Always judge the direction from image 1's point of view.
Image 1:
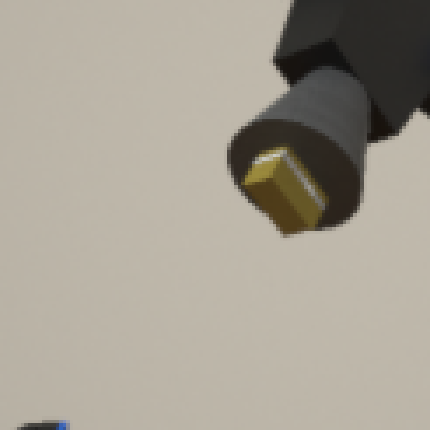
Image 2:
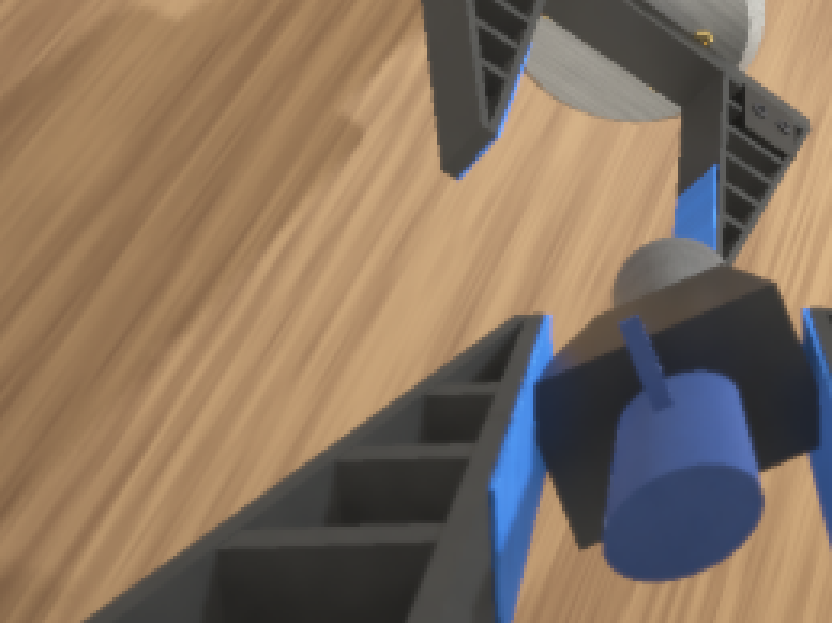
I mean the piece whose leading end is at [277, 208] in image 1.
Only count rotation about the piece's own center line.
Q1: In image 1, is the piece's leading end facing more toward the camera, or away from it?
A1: toward
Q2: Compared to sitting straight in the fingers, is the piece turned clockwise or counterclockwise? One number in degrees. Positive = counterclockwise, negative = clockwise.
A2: -21
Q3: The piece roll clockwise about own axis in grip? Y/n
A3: yes
